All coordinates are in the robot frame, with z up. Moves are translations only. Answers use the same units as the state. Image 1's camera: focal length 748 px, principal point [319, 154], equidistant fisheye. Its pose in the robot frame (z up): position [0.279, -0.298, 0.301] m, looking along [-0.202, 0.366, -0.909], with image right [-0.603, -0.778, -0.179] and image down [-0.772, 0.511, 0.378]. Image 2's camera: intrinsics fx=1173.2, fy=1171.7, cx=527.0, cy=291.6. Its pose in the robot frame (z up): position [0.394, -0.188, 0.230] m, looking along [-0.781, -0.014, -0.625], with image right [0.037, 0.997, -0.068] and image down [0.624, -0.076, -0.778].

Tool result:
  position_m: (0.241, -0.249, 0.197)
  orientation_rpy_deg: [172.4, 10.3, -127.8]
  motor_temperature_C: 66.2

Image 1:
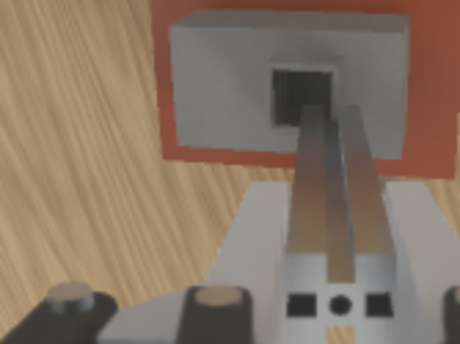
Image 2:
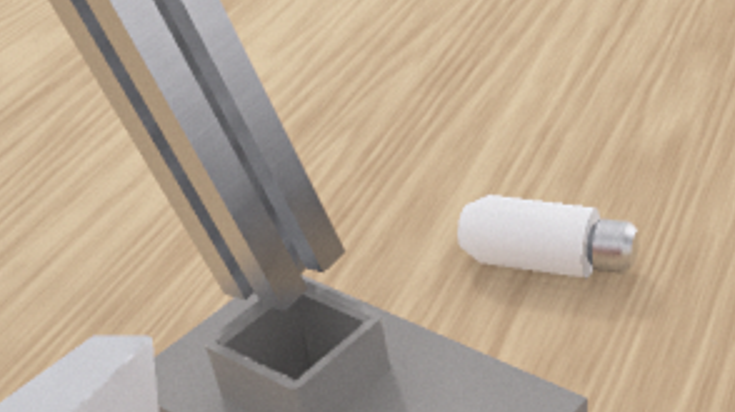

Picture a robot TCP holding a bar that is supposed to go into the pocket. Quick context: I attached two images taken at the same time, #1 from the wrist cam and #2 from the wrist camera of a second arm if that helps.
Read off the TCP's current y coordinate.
-0.249 m
